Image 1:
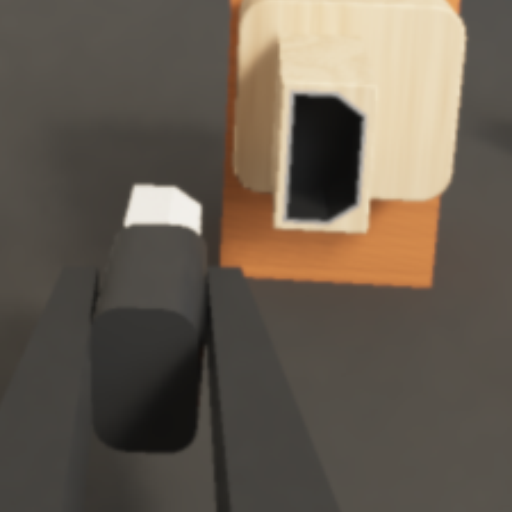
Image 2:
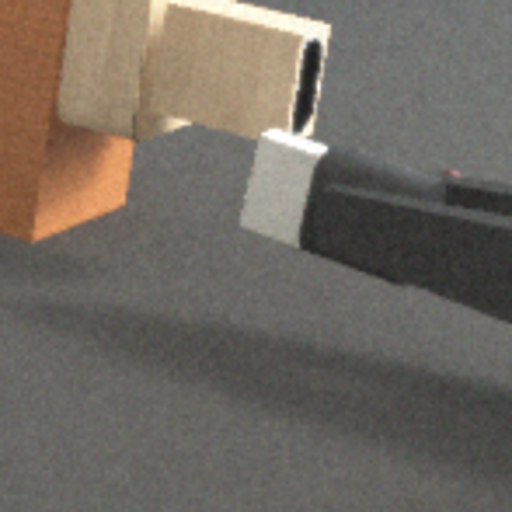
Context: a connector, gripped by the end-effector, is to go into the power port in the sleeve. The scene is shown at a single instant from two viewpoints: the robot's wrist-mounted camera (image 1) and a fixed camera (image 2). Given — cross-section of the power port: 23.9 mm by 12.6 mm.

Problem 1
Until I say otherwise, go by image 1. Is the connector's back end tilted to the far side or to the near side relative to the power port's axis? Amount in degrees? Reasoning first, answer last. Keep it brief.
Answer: Tip at (167, 244)
30 mm back along its center line: (151, 337)
If it were straight, that would be at (152, 325)
The difference has a component of 12.8 px to the far side
At about 5.73 px/mm, that's 12.8 / 5.73 = 2.2 mm
Its back end leans asin(2.2 / 30) = 4° that way, so its tip points to the near side
Answer: Far side, 4 degrees
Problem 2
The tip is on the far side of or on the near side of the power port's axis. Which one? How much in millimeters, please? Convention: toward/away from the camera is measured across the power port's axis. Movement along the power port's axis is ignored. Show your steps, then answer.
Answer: Image 1: tip at (167, 244), power port at (325, 159)
Image 2: tip at (260, 175), power port at (307, 85)
Let g be the gap along the axis, d the offset away from image 1's camera, and s the offset to the right in image 1
s ≈ -27.9 mm
In image 1 it looks 10.9 mm out along the axis: 0.35 g + 0.92 d + 0.19 s = 10.9
In image 2 it looks -5.3 mm out along the axis: 0.93 g + 0.1 d + 0.35 s = -5.3
Solving: g = 3.0 mm, d = 16.5 mm
Answer: Far side, 16.5 mm
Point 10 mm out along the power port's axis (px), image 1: (328, 179)
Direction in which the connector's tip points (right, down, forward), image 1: [0.09, -0.35, 0.93]
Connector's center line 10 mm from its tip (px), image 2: (298, 188)
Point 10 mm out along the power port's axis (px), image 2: (345, 95)
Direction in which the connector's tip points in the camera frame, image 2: [-0.80, -0.30, 0.52]
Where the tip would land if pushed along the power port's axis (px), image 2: (248, 171)
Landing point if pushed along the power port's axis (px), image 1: (169, 237)
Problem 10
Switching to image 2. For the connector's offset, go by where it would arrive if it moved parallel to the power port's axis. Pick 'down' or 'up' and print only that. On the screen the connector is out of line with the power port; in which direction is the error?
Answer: down
